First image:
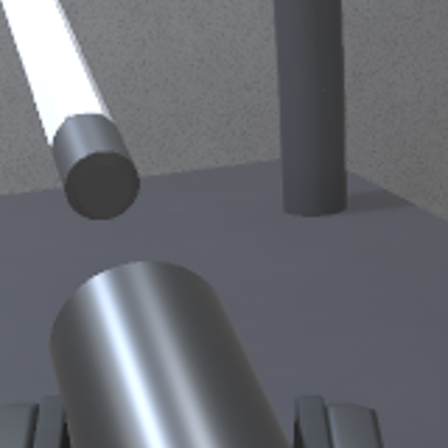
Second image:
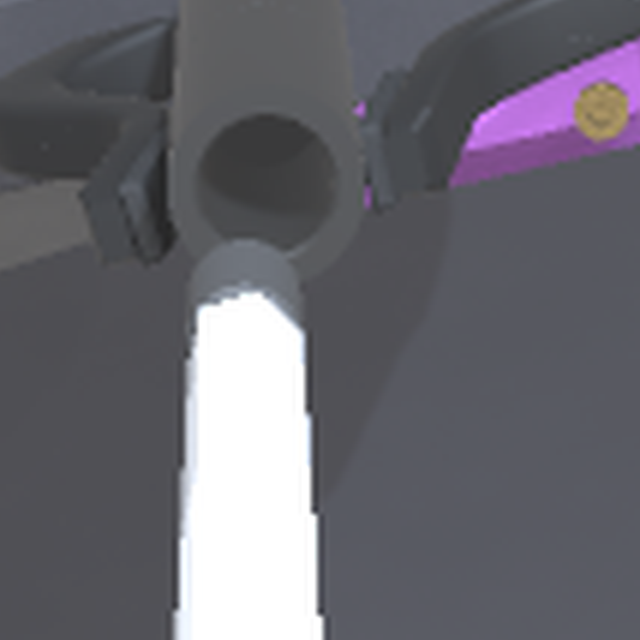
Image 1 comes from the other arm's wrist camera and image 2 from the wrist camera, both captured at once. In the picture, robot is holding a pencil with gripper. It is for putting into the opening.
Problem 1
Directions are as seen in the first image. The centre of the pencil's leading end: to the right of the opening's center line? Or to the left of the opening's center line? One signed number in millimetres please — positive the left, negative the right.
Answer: -1.6
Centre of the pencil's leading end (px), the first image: [104, 190]
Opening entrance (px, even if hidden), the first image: [140, 341]
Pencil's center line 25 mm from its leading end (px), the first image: [65, 91]
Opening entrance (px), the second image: [266, 189]
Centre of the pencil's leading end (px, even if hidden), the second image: [244, 291]
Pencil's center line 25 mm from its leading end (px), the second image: [245, 431]
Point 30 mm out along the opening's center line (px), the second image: [270, 326]
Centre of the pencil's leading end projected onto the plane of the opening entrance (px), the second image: [243, 181]
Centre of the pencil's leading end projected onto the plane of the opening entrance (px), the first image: [157, 328]
